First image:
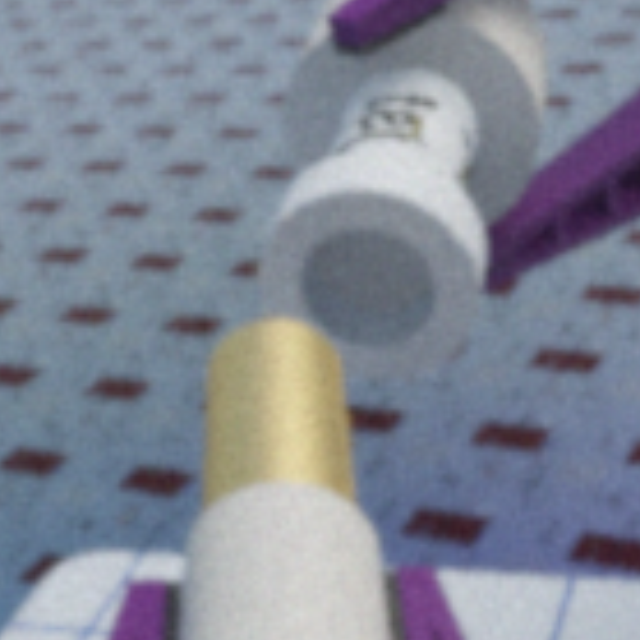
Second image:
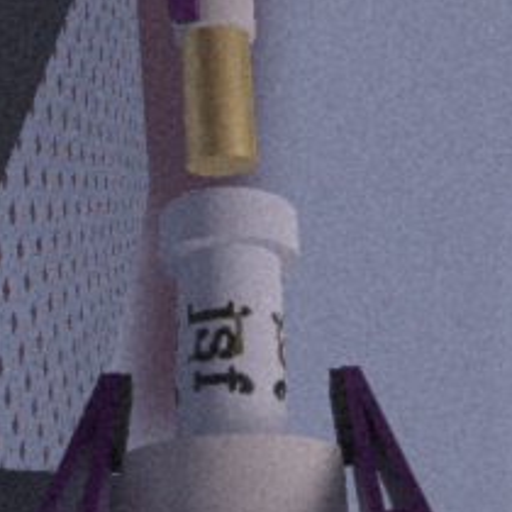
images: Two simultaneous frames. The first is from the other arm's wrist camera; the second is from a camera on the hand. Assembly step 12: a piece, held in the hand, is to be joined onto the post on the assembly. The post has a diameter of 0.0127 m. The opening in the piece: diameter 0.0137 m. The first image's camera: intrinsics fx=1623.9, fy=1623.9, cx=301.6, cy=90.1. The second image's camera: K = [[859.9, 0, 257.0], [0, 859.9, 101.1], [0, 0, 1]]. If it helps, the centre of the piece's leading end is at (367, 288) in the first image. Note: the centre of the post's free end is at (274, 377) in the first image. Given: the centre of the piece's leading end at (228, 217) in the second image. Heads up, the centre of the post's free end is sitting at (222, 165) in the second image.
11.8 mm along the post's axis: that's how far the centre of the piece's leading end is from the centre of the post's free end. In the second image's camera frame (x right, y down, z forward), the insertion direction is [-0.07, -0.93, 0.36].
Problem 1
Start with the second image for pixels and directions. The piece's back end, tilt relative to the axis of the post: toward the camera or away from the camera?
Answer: Toward
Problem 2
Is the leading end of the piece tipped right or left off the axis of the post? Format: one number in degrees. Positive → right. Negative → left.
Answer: 2
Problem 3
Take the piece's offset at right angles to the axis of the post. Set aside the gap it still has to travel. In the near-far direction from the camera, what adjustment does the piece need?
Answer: Move it farther from the camera.
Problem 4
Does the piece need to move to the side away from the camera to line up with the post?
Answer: Yes
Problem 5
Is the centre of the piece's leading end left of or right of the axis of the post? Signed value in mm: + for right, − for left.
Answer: 0.6
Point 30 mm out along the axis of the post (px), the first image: (268, 222)
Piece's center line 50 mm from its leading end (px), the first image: (421, 87)
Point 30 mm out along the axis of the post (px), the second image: (231, 338)
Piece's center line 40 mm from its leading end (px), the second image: (232, 481)
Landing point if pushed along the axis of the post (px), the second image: (224, 148)
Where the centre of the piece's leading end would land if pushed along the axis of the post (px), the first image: (376, 354)
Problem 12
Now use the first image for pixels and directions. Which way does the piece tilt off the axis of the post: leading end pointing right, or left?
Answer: Left
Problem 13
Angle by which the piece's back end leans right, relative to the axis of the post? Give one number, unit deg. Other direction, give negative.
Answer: 12
